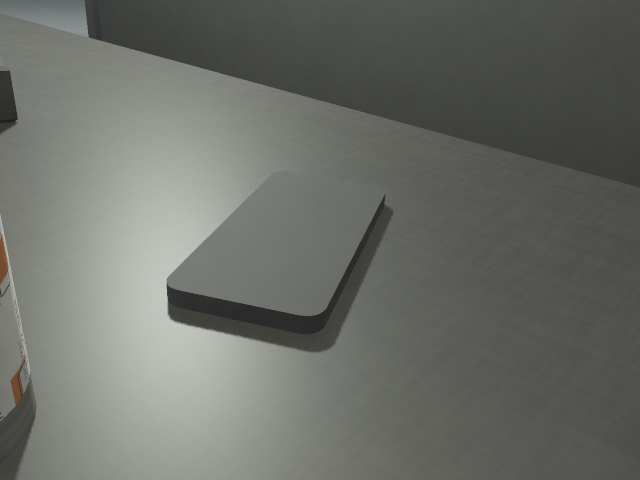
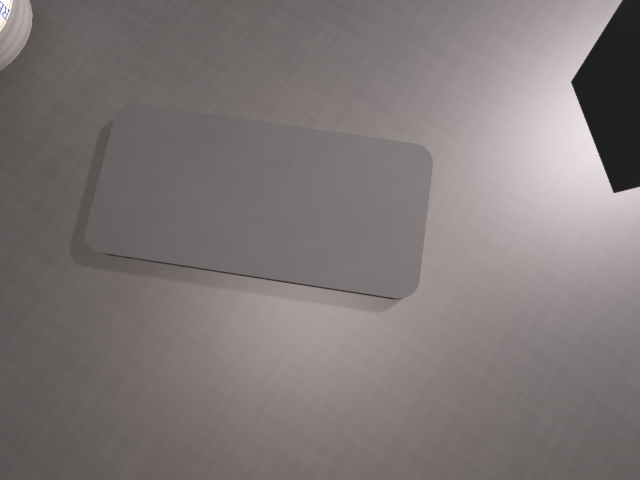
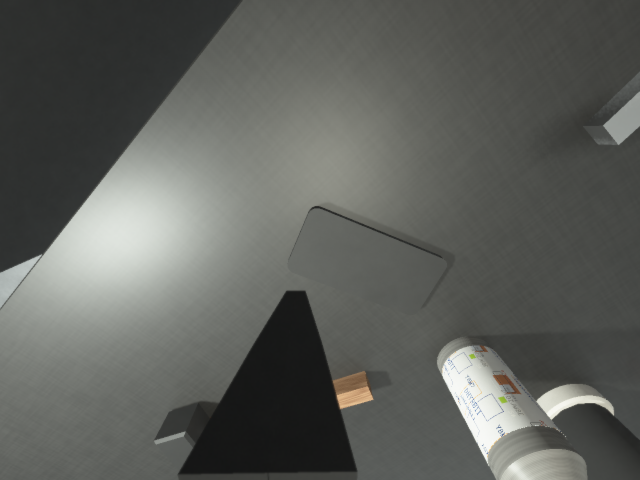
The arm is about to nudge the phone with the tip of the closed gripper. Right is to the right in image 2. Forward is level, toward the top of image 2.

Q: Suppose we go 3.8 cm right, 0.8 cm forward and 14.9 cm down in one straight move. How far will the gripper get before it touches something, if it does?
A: About 14.8 cm
